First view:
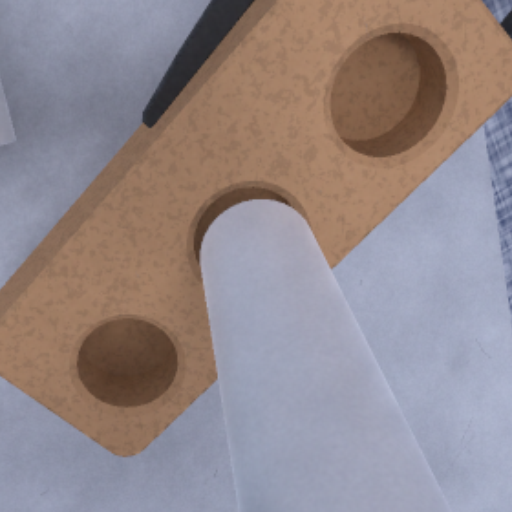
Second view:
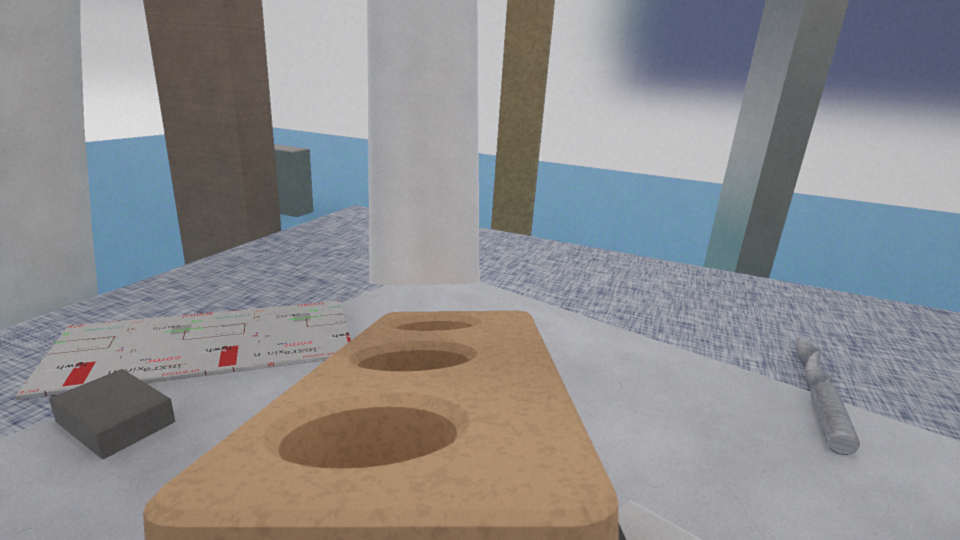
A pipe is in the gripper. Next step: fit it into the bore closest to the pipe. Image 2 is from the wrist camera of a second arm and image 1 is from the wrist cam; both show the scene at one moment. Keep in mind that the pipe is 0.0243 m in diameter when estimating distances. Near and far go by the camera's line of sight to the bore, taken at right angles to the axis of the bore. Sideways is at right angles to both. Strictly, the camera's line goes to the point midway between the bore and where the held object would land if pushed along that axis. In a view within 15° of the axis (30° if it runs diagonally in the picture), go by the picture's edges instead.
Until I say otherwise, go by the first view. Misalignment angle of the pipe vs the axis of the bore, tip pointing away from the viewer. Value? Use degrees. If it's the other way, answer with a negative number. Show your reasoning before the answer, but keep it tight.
If it were straight, the pipe would be seen about 23° from end-on
It's seen about 24° from end-on
Its tail end leans 24 - 23 = 1° away from the viewer, so its tip points toward the viewer
=> -1

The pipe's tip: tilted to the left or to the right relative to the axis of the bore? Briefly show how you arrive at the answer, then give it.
Tip at [257, 255]
50 mm back along its center line: [296, 379]
If it were straight, that would be at [311, 368]
The difference has a component of 18.1 px to the left
At about 6.47 px/mm, that's 18.1 / 6.47 = 2.8 mm
Its tail end leans asin(2.8 / 50) = 3° that way, so its tip points to the right
=> Right
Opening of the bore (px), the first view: [249, 244]
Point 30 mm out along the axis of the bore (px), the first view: [273, 295]
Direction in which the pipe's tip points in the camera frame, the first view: [-0.03, -0.55, 0.84]
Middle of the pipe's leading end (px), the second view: [425, 282]
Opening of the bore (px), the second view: [414, 354]
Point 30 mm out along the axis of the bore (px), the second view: [410, 223]
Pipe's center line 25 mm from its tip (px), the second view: [424, 170]
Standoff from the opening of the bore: 16.7 mm
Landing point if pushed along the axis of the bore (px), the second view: [426, 356]
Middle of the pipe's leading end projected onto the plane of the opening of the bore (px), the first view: [245, 229]
